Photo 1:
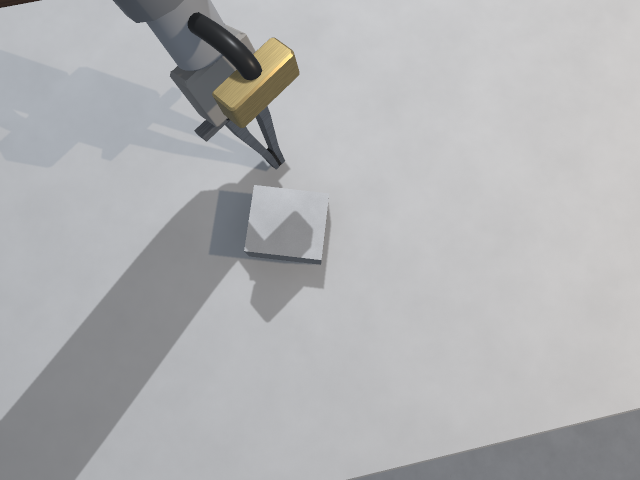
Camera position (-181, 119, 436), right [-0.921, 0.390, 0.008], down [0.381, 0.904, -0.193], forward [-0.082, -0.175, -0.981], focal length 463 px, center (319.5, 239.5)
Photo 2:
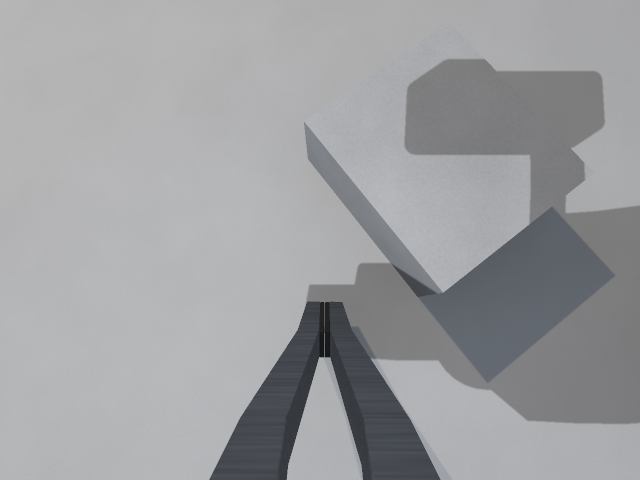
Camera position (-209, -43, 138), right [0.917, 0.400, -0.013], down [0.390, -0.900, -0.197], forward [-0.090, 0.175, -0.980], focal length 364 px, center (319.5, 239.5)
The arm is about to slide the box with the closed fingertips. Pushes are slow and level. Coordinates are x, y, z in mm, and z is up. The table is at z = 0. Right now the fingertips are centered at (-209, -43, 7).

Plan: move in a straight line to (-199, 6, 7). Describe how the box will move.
It slides along with almost no turn.
